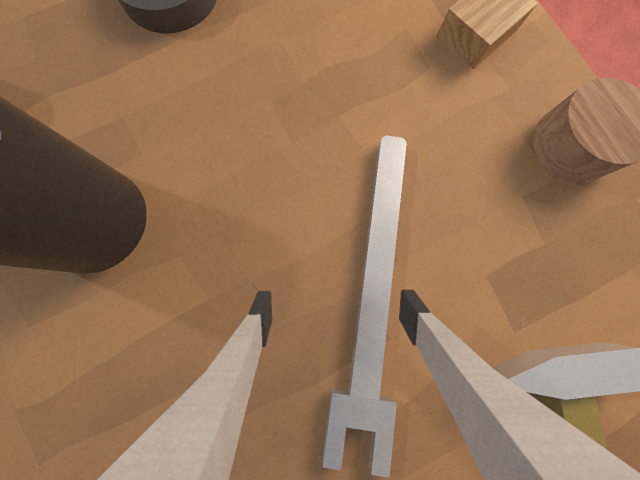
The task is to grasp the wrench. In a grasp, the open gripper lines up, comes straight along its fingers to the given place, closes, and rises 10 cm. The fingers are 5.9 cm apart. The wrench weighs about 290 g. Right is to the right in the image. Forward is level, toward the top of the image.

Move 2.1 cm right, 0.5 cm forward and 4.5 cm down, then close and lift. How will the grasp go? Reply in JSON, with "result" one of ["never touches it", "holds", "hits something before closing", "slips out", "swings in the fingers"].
{"result": "holds"}
